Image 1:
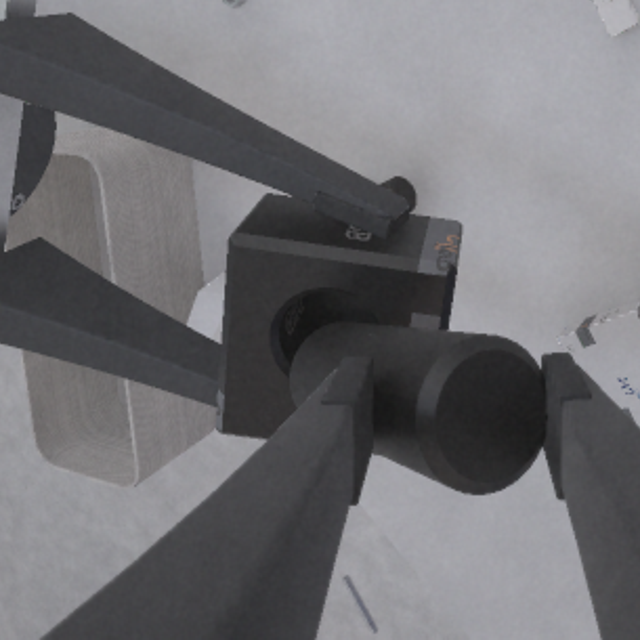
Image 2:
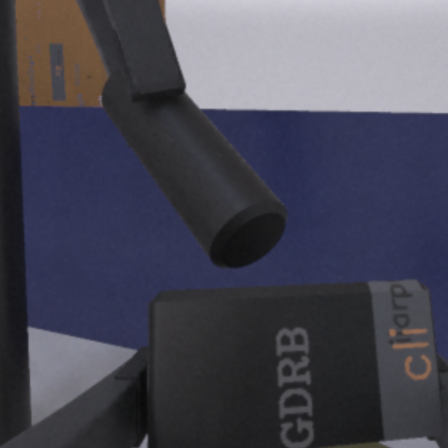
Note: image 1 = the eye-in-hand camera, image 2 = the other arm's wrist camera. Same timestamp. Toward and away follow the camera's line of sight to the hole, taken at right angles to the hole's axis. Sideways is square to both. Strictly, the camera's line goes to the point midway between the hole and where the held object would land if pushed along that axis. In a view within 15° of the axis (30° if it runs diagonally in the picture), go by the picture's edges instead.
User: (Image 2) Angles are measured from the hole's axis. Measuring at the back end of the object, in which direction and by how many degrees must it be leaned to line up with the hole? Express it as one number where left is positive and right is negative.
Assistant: -31°
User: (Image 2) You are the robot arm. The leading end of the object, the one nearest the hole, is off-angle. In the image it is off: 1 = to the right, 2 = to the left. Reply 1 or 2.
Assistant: 1
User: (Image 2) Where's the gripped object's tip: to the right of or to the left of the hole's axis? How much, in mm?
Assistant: left, 1.2 mm
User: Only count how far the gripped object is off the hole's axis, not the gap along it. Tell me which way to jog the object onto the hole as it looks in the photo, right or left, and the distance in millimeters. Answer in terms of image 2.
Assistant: Right, 1.2 millimeters
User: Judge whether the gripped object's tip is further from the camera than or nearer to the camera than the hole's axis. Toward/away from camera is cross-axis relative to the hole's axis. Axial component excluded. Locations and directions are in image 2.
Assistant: further
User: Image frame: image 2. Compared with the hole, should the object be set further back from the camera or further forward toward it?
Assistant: Further forward
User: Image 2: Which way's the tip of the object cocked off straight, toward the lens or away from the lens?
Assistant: Toward
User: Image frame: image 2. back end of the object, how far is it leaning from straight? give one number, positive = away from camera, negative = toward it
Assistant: +26°
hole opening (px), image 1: [329, 342]
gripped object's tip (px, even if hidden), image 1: [338, 374]
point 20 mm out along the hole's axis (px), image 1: [308, 392]
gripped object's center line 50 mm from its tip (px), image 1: [438, 400]
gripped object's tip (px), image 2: [254, 241]
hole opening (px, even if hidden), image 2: [261, 295]
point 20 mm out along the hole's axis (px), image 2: [258, 208]
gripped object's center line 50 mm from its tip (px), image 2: [161, 122]
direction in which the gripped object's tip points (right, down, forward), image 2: [0.58, 0.64, -0.51]
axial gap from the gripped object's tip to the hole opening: 13.2 mm
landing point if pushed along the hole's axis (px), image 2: [256, 296]
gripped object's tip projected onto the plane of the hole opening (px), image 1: [349, 342]
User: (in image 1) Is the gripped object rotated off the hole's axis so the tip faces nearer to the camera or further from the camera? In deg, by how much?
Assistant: further, 35°
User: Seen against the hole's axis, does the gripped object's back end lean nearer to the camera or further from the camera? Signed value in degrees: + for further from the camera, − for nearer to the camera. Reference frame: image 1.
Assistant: -35
